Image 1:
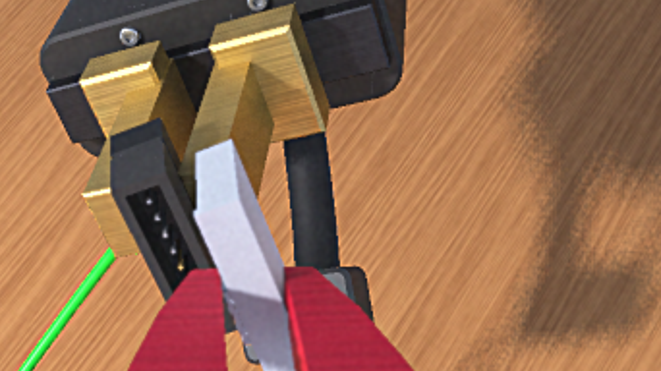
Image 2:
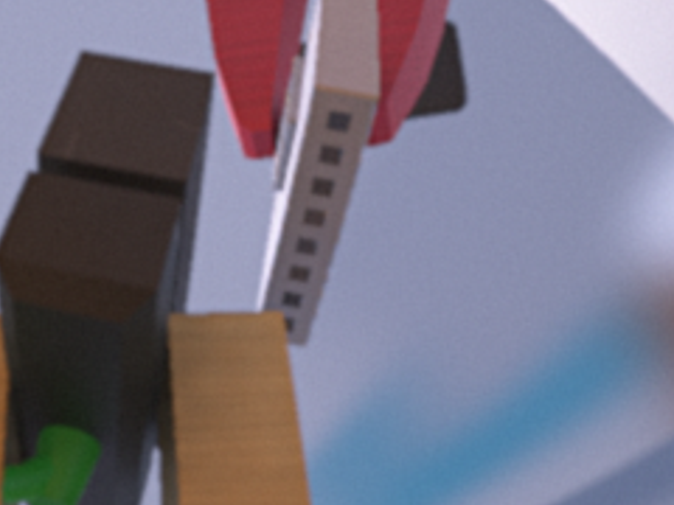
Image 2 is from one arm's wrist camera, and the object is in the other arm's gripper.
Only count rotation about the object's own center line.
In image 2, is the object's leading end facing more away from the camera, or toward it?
Toward
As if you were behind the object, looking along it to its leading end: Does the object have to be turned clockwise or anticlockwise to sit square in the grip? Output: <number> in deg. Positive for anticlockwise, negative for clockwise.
-21
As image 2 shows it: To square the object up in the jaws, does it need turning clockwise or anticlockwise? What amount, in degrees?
Anticlockwise, 21°
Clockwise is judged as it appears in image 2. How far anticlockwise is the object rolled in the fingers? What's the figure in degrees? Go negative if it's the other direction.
-21
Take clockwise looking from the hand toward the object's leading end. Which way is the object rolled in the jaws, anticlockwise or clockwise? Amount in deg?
Anticlockwise, 21°
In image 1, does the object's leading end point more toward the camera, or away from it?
Away
